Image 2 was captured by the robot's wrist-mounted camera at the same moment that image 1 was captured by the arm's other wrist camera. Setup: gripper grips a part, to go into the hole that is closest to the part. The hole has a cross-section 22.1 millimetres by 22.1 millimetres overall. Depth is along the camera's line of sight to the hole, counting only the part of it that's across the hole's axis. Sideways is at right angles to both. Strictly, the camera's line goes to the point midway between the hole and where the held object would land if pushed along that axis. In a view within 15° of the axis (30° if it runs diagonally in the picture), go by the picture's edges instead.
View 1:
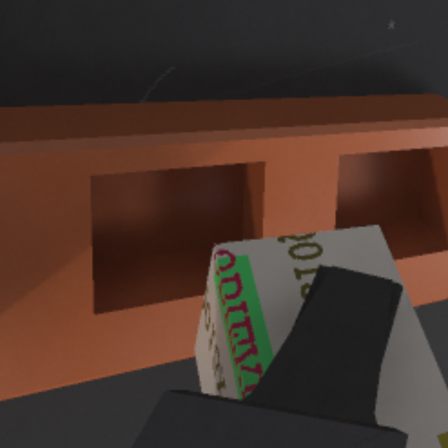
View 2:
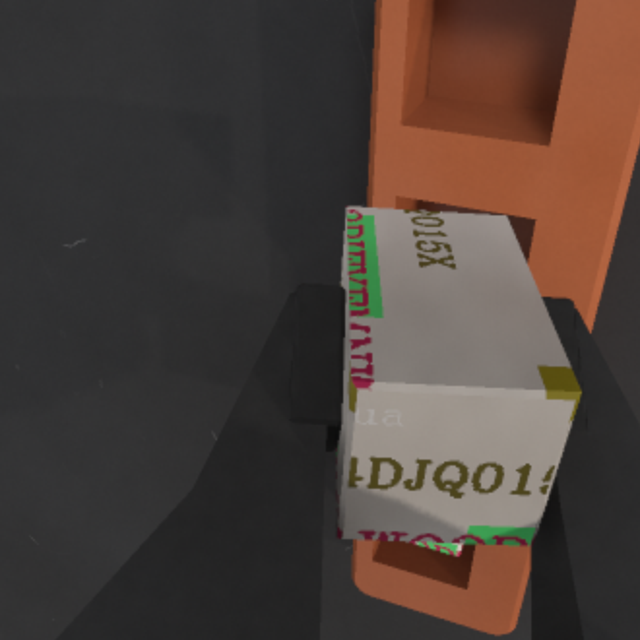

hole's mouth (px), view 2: (456, 269)

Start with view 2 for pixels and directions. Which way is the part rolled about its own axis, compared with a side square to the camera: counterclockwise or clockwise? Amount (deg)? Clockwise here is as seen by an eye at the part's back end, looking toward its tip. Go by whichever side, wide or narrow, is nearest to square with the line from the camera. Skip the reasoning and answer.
clockwise, 16 degrees

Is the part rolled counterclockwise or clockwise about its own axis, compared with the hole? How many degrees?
clockwise, 3 degrees

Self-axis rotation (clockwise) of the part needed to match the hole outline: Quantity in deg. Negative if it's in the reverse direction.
-3

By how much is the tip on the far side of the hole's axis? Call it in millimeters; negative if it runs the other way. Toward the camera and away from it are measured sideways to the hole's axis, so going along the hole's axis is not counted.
-8.7

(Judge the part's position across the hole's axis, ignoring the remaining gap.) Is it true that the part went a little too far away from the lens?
No
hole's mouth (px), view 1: (183, 234)

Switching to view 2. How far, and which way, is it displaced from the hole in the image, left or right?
4.5 mm left
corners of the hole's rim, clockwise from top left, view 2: (396, 195), (536, 219), (513, 339), (388, 313)
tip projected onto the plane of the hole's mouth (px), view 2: (454, 213)
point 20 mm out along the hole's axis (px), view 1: (204, 300)
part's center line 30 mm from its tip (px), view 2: (442, 426)
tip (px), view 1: (287, 282)
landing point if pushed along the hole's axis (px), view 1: (254, 217)

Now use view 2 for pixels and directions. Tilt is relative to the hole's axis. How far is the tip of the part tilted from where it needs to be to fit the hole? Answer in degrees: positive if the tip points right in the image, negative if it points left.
-19°

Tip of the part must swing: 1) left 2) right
2
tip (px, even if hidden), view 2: (416, 279)
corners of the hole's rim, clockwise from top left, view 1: (90, 175), (265, 161), (261, 284), (93, 315)

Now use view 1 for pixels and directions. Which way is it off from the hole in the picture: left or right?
Right

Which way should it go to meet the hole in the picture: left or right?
Left
